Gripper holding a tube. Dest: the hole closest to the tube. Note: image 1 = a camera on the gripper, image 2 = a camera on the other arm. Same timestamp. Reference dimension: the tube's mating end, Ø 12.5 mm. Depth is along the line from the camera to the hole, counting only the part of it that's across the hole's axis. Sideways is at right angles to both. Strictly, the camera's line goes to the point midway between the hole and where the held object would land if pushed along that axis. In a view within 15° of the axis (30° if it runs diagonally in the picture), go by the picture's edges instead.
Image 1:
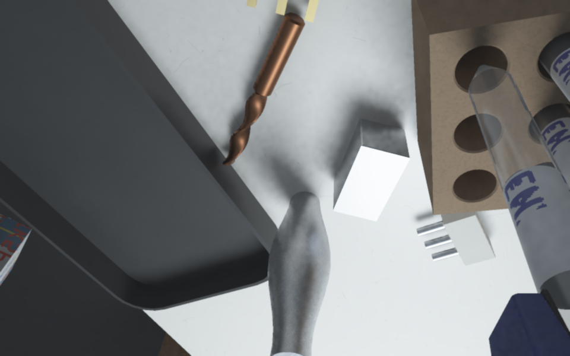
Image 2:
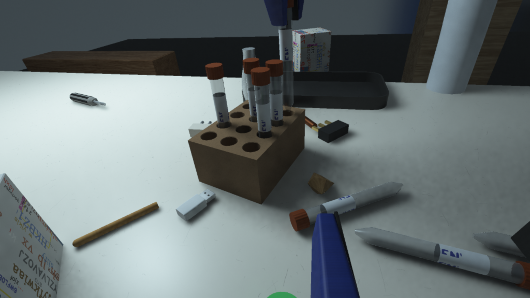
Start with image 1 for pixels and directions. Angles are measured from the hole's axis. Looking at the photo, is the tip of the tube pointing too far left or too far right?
It's pointing too far right.
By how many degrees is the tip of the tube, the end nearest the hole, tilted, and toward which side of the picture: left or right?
2.1° to the right
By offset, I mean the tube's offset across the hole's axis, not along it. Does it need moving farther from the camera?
Yes.
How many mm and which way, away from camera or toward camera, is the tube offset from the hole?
1.0 mm toward the camera.
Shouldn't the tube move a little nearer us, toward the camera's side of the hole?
No
